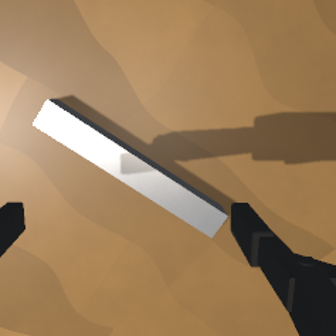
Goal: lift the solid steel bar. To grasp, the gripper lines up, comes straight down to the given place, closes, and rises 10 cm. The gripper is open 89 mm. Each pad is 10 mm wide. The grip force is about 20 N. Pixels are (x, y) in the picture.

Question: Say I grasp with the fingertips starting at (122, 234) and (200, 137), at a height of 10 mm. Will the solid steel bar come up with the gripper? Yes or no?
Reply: Yes
